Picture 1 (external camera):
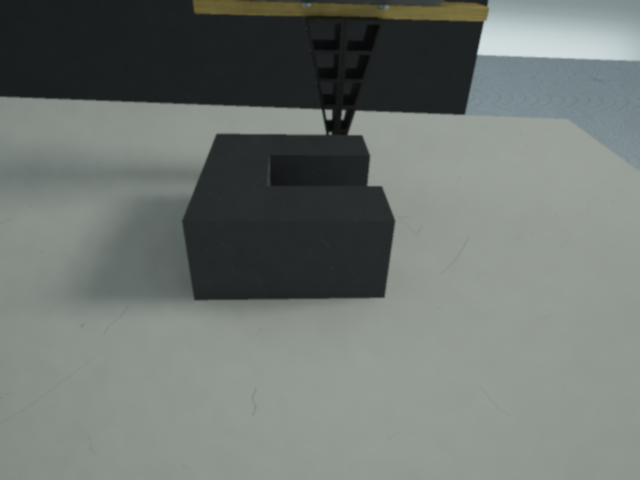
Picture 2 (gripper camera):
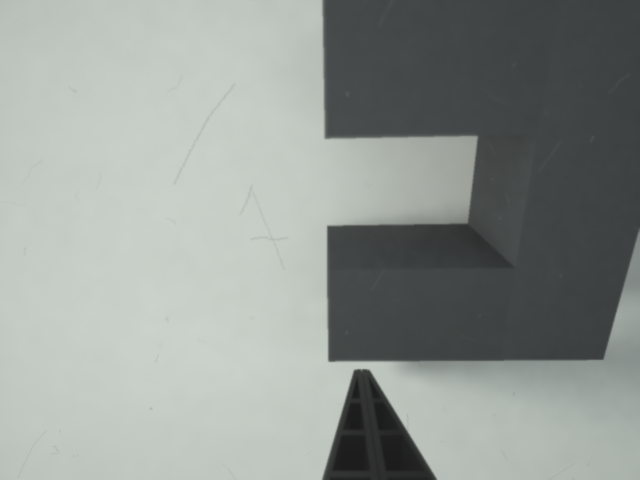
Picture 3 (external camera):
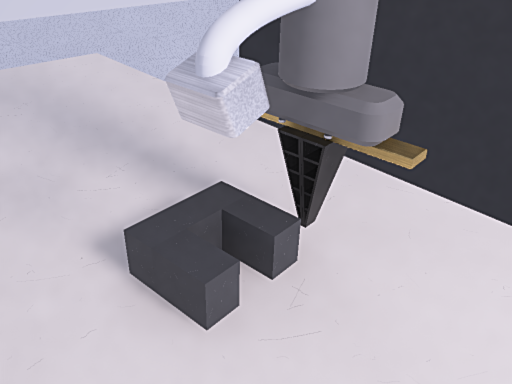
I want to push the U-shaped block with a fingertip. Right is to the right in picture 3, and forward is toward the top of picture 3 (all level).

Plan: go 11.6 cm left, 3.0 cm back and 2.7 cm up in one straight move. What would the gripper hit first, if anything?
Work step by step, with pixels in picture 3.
Path of the gripper's tip: (307, 223) to (126, 210)
Height above the table: 1.3 cm to 4.0 cm
After 2.1 cm, a finger hits the U-shaped block at (267, 203).
Answer: The U-shaped block
